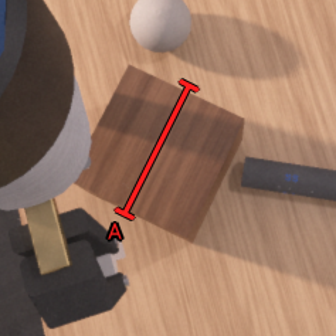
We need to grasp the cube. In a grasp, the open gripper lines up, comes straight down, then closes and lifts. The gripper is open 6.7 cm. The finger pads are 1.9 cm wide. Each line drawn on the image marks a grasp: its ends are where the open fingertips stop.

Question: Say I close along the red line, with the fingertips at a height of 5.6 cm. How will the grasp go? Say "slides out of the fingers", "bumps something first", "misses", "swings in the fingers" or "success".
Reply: success
